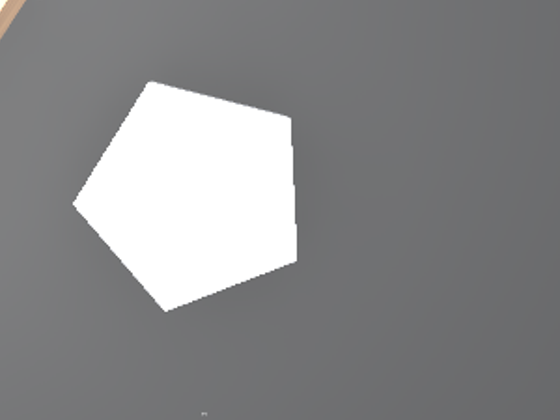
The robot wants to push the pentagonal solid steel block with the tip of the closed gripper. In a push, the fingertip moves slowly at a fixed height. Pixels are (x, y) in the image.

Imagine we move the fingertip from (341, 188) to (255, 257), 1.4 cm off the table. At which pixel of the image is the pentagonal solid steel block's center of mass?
(194, 192)

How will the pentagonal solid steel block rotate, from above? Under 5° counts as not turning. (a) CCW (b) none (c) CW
c
